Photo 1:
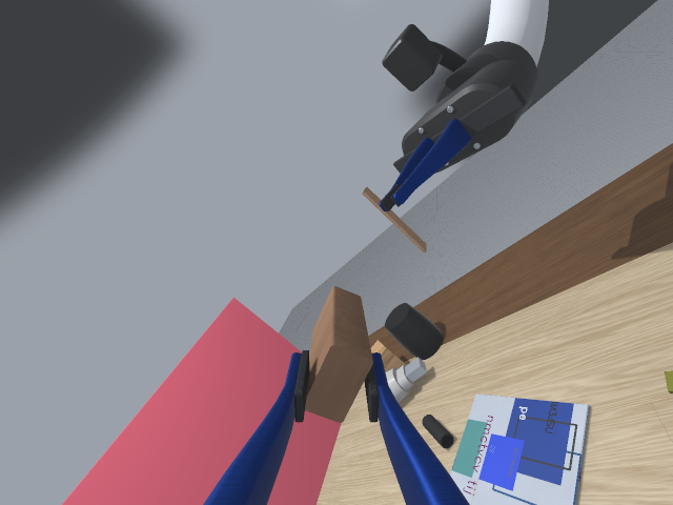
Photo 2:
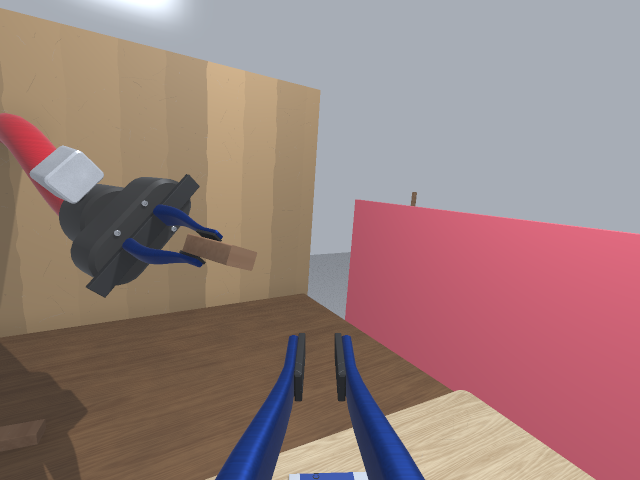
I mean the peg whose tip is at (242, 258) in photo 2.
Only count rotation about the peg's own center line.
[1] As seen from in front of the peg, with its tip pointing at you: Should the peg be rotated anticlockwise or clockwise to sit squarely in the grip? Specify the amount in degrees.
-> clockwise, 23°
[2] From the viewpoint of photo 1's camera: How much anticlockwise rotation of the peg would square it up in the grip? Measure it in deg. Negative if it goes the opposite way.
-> 23
